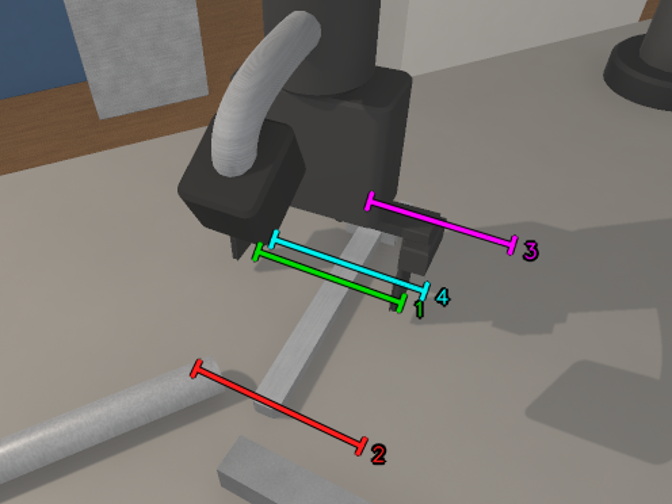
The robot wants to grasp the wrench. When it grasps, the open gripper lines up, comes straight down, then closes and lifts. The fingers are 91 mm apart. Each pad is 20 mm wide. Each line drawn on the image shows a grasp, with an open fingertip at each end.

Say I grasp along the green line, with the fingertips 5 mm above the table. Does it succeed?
Yes
